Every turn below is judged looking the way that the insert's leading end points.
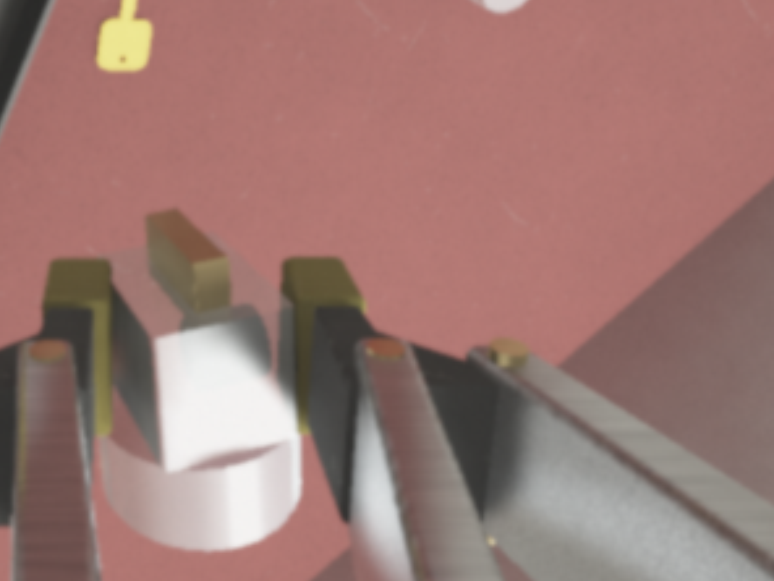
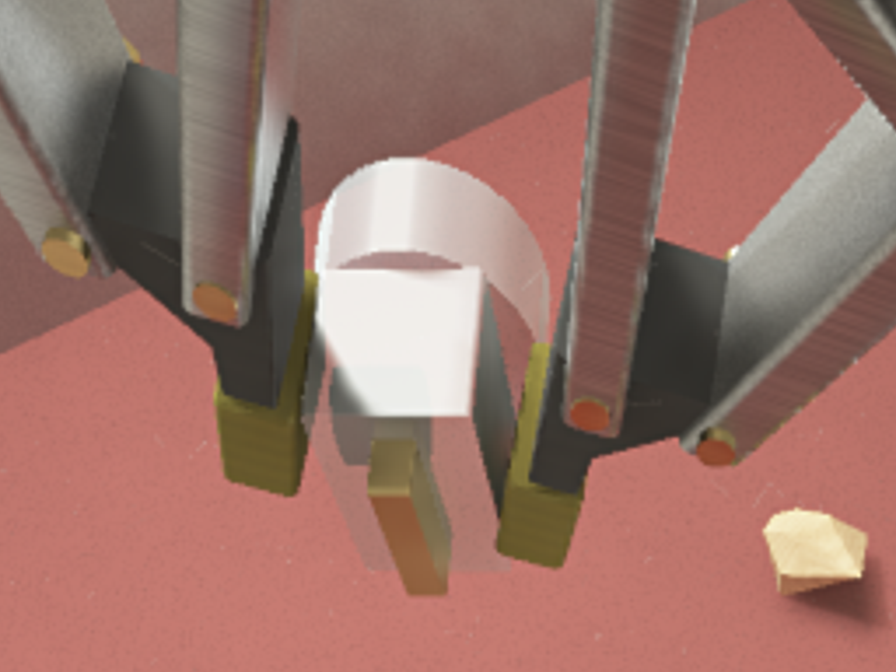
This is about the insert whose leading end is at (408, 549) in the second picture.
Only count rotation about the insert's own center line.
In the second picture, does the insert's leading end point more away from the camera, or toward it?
Toward

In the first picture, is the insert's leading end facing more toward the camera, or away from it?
Toward

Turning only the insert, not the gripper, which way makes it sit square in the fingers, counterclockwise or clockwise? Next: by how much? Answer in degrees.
17.6° counterclockwise

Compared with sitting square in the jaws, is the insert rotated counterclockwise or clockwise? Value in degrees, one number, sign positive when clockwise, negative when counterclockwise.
17.6
